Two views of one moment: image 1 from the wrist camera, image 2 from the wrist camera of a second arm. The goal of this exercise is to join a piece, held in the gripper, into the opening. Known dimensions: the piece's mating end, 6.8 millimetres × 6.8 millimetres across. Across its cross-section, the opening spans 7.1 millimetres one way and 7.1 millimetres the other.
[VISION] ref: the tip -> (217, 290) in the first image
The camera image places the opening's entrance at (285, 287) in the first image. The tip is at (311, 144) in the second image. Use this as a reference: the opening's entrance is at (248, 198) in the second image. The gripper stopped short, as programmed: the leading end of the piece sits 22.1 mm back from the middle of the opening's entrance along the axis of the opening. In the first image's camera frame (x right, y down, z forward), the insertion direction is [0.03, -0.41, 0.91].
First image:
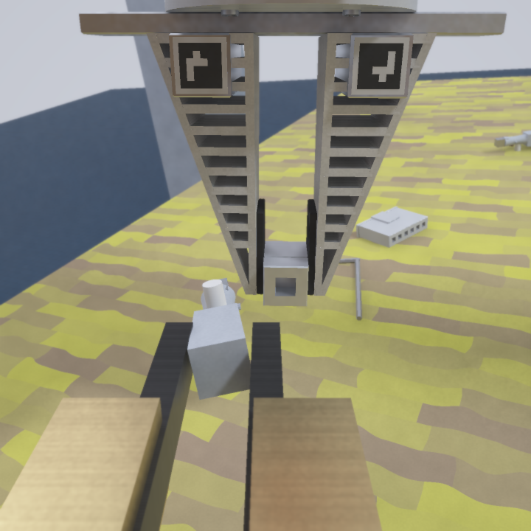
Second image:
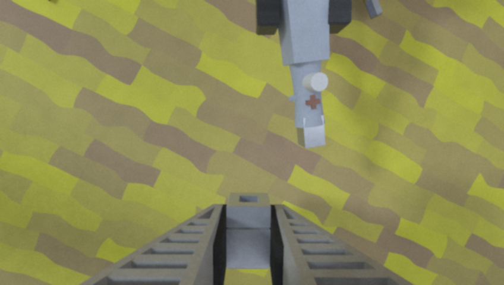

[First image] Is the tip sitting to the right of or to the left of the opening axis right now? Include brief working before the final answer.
Tip at (217, 290), opening at (285, 287)
Gap along the axis ≈ 22.1 mm
Pushed straight in, it lands at (225, 260)
Its miss has a component of 62.8 px to the left
Scale that way ≈ 2.92 px/mm
Offset = 62.8 / 2.92 = 21.5 mm
Answer: left

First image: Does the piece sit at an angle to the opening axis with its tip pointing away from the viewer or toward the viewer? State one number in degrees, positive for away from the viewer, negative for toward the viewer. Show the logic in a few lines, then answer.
Tip at (217, 290)
30 mm back along its center line: (220, 332)
If it were straight, that would be at (204, 345)
The difference has a component of 13.1 px toward the viewer
At about 3.43 px/mm, that's 13.1 / 3.43 = 3.8 mm
Its back end leans asin(3.8 / 30) = 7° that way, so its tip points away from the viewer
Answer: 7

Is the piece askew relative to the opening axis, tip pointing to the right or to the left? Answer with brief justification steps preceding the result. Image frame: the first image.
Tip at (217, 290)
30 mm back along its center line: (220, 332)
If it were straight, that would be at (204, 345)
The difference has a component of 14.9 px to the right
At about 4.05 px/mm, that's 14.9 / 4.05 = 3.7 mm
Its back end leans asin(3.7 / 30) = 7° that way, so its tip points to the left
Answer: left

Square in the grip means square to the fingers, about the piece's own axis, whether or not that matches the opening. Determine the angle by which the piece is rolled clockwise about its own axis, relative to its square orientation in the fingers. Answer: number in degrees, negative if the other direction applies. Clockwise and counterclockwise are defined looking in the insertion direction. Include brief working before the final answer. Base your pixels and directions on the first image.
Across its tip, its midline runs from (206, 292) to (228, 287)
Square in the fingers, that would run from (206, 290) to (229, 289)
So it's rolled about 10° anticlockwise
Answer: -10

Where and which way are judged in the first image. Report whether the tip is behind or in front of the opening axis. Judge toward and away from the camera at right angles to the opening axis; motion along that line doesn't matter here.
in front

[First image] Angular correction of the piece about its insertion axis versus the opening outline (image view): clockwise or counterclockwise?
clockwise

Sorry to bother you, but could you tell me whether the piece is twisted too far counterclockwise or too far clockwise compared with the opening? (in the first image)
Counterclockwise
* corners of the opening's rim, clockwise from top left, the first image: (275, 277), (295, 277), (295, 296), (275, 295)
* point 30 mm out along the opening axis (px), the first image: (285, 333)
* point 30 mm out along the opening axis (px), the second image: (249, 119)
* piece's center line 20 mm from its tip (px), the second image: (306, 83)
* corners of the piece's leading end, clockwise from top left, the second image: (298, 144), (316, 140), (325, 145), (305, 148)
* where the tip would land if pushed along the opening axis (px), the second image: (308, 208)
